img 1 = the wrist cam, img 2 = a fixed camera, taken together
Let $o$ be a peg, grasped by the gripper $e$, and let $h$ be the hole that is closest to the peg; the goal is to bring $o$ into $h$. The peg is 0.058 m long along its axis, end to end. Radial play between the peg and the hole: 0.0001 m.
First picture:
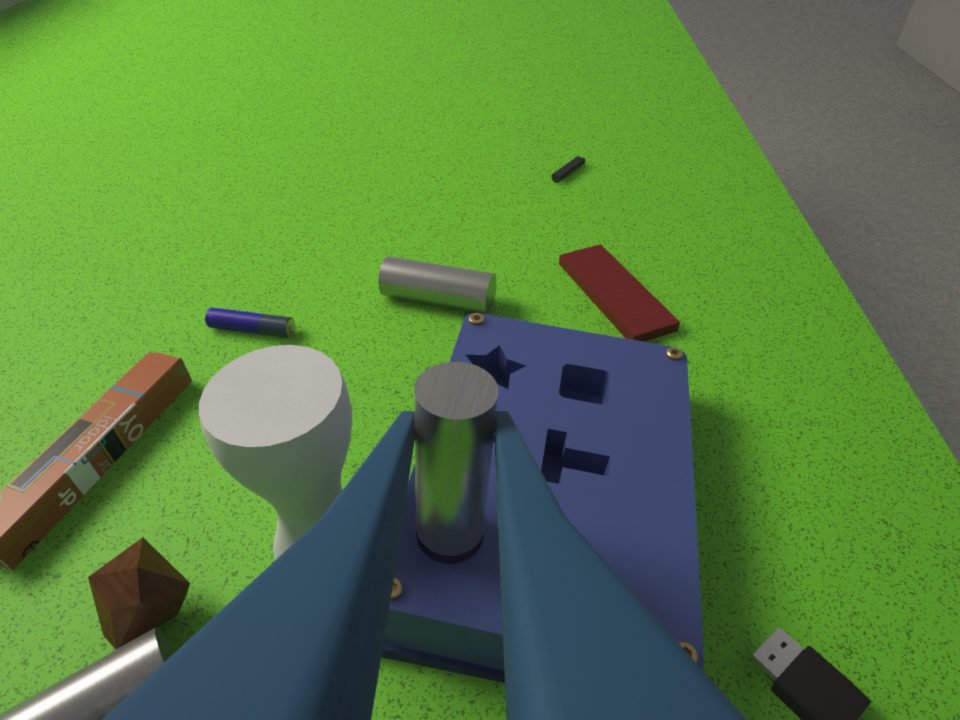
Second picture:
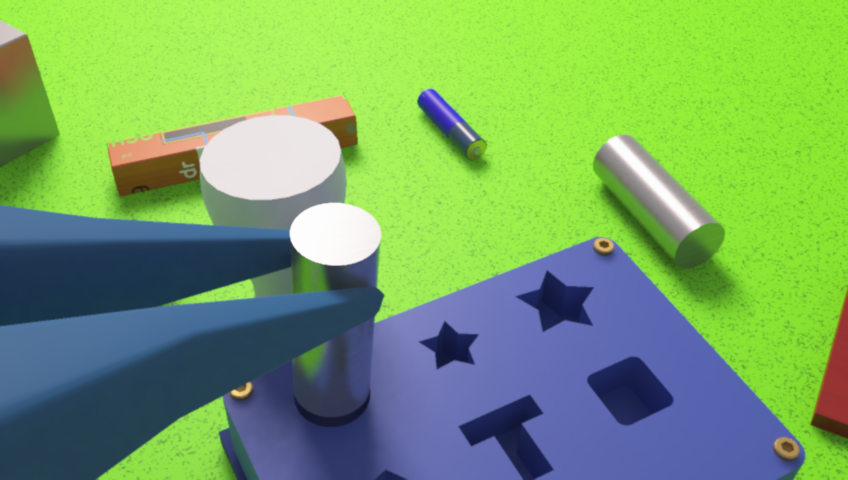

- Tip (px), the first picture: x=450, y=525
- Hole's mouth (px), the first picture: x=450, y=532
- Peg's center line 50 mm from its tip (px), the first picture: x=455, y=411
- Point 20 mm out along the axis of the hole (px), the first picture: x=451, y=496
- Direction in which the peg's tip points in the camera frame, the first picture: [-0.05, 0.76, 0.64]
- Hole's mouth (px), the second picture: x=332, y=394
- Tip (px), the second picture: x=331, y=385
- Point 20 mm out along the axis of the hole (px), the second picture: x=329, y=350
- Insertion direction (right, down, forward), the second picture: [-0.03, 0.70, 0.72]
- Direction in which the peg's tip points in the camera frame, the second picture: [-0.09, 0.73, 0.68]
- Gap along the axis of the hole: 4 mm
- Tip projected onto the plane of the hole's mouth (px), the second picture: x=332, y=394
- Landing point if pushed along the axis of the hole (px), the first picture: x=449, y=532
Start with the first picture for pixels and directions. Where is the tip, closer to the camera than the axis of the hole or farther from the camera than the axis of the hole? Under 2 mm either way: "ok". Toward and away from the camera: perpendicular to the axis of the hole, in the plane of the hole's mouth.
ok
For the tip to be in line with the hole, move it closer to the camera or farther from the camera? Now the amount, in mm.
0 mm
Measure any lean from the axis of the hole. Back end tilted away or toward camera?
away
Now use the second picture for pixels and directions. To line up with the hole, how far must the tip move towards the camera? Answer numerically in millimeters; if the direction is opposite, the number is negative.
0
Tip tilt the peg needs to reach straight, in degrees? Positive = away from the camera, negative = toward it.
+2.2°
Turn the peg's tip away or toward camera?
away
